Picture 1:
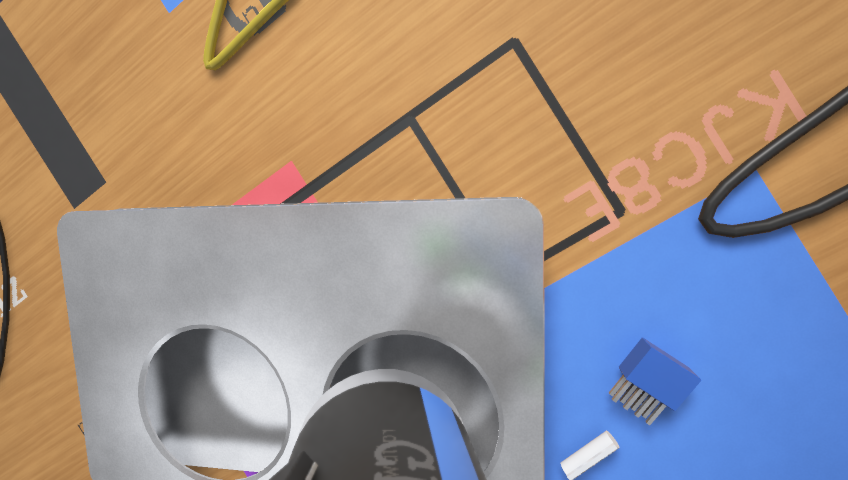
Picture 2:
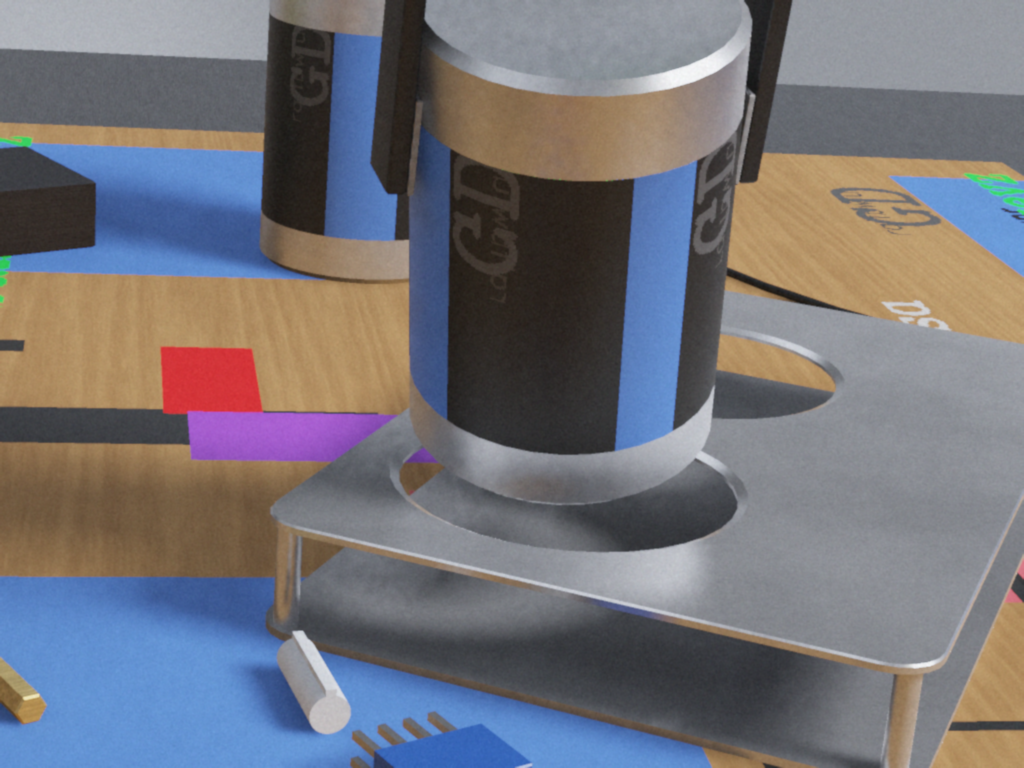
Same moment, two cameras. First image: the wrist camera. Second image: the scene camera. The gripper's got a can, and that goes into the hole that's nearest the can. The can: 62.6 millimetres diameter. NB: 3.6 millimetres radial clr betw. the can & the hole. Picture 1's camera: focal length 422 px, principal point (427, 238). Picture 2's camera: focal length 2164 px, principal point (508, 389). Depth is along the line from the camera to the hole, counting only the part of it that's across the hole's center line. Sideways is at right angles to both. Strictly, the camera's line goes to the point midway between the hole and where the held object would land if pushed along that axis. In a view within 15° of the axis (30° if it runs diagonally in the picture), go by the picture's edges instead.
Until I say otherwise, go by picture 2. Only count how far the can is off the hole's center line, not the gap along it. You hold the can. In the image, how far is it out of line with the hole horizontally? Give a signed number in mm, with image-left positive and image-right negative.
+3.1 mm

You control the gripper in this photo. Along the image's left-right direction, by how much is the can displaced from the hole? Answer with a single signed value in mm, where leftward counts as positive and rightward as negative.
+3.1 mm

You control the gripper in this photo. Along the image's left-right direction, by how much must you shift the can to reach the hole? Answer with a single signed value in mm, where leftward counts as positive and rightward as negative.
-3.1 mm

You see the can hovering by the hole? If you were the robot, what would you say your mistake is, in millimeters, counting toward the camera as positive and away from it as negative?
-9.2 mm

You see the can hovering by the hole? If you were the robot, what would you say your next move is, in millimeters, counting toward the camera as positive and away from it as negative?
+9.2 mm

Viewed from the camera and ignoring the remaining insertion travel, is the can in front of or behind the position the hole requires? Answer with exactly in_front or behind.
behind

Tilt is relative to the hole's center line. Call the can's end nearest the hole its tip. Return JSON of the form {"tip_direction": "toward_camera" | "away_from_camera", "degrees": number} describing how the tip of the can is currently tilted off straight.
{"tip_direction": "away_from_camera", "degrees": 17}

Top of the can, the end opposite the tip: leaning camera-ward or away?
Camera-ward

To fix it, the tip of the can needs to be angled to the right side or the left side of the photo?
It needs to be angled to the left side.
